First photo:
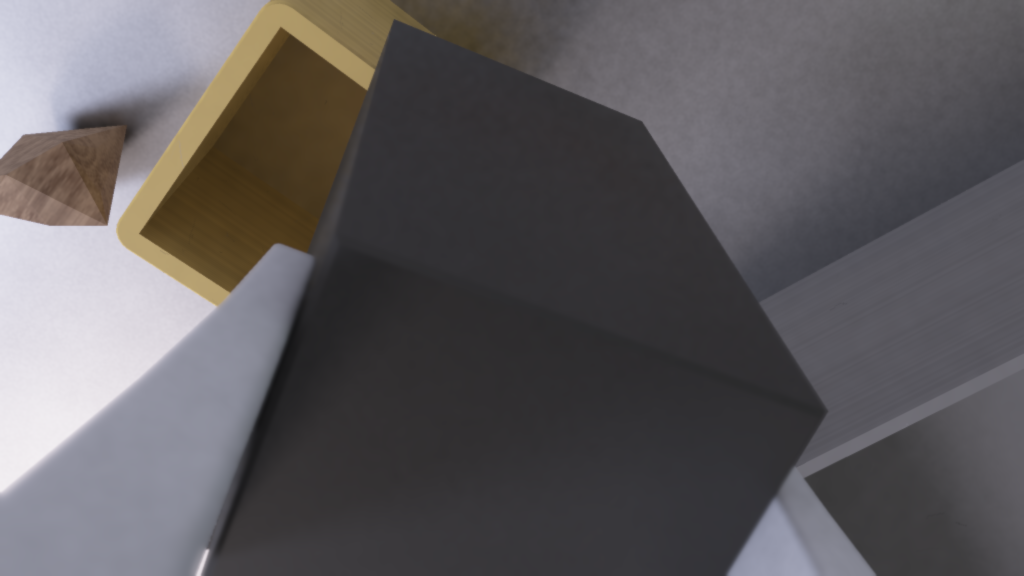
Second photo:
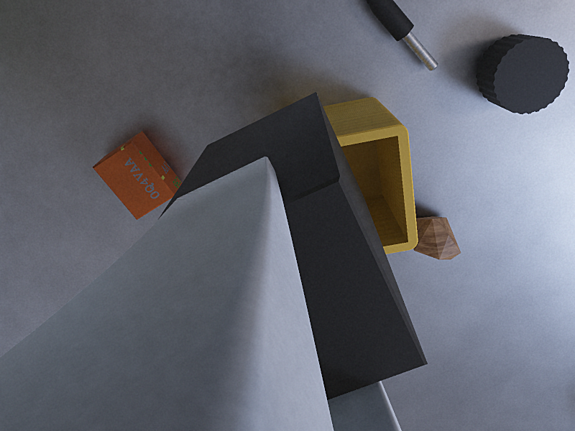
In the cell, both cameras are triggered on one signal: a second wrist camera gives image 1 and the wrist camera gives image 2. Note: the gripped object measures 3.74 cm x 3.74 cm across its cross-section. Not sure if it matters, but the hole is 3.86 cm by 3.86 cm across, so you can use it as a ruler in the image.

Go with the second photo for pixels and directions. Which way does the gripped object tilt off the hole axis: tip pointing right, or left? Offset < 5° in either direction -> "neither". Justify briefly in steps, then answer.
Tip at (287, 171)
30 mm back along its center line: (285, 206)
If it were straight, that would be at (289, 208)
The difference has a component of 2.8 px left
At about 3.81 px/mm, that's 2.8 / 3.81 = 0.7 mm
Its back end leans asin(0.7 / 30) = 1° that way, so its tip points right
Final answer: neither
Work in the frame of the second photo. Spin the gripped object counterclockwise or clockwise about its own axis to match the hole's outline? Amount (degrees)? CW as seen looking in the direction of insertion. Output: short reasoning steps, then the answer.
Across its tip, its midline runs from (237, 194) to (339, 147)
Matched to the hole, that would run from (232, 181) to (343, 161)
So it's rolled about 15° counterclockwise
Final answer: clockwise, 15°
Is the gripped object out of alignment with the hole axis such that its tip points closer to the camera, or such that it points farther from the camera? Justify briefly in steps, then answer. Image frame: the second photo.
If it were straight, the gripped object would be seen about 19° from end-on
It's seen about 18° from end-on
Its back end leans 19 - 18 = 1° closer to the camera, so its tip points farther from the camera
Final answer: farther
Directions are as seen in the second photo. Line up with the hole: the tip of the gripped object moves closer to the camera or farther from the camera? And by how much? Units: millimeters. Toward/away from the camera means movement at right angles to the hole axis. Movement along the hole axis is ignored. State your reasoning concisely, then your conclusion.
The second photo: tip at (287, 171), hole at (345, 202)
The first photo: tip at (470, 189), hole at (319, 211)
Let g be the gap along the axis, d the offset away from the second photo's camera, and s the offset to the right in the second photo
s ≈ -16.7 mm
In the second photo it looks -15.3 mm out along the axis: 0.41 g + 0.91 d + 0.12 s = -15.3
In the first photo it looks -11.7 mm out along the axis: 0.38 g - 0.17 d + 0.91 s = -11.7
Solving: g = 2.2 mm, d = -15.6 mm
Final answer: farther, 15.6 mm
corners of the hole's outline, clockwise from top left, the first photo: (280, 26), (502, 189), (352, 372), (138, 233)
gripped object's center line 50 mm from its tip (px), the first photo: (479, 347)
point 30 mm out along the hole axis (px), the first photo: (282, 296)
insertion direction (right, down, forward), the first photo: [-0.02, -0.41, 0.91]
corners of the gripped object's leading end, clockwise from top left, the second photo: (209, 145), (315, 93), (361, 196), (262, 239)
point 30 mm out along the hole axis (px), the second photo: (359, 243)
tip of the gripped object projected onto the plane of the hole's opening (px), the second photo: (287, 169)
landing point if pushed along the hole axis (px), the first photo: (470, 184)
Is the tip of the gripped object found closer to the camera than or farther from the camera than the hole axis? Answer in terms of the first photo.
closer
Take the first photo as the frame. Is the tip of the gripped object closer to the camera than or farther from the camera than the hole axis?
closer
